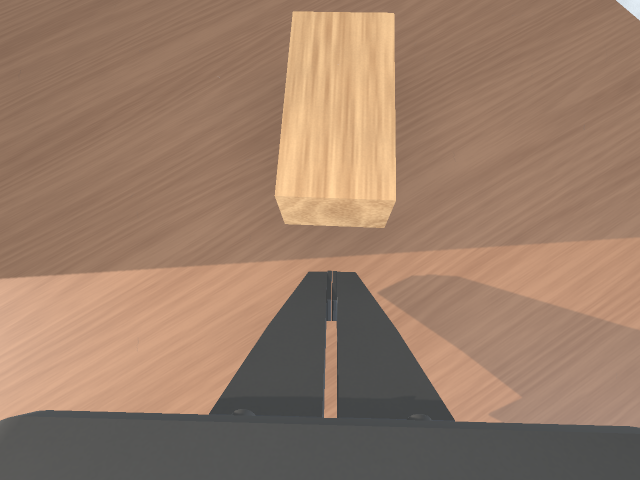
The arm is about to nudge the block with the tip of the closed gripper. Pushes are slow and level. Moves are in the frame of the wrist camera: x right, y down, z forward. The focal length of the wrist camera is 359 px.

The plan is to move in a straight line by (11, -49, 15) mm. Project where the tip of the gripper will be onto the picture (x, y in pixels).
(356, 162)

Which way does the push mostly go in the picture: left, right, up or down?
up

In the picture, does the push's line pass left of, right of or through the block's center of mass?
Right of it

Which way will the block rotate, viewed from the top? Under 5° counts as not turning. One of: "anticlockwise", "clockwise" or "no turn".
anticlockwise

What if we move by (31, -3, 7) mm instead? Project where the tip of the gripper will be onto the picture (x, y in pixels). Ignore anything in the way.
(408, 270)
